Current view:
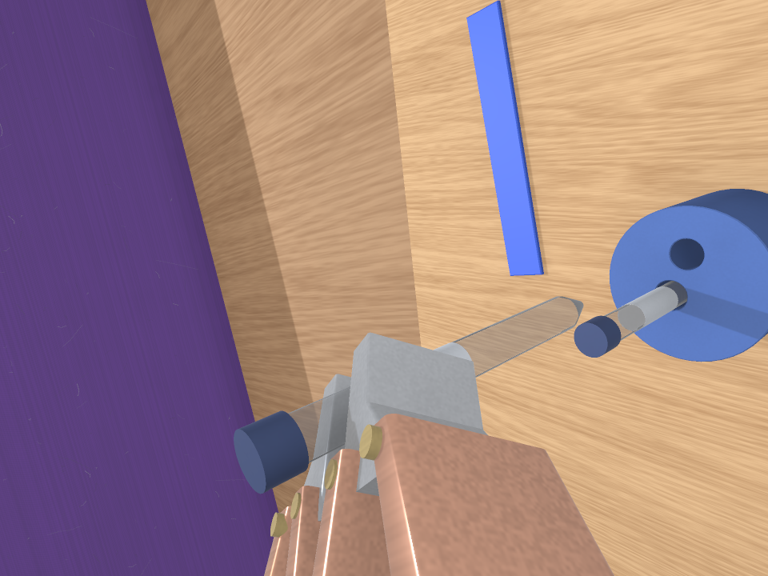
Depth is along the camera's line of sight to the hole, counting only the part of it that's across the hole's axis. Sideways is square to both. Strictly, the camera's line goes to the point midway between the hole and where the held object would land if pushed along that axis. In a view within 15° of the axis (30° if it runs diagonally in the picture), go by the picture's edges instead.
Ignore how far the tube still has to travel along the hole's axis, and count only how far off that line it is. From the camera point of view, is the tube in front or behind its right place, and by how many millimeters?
In front, 0.8 mm
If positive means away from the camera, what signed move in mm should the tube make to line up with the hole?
+0.8 mm
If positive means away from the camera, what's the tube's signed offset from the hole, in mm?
-0.8 mm
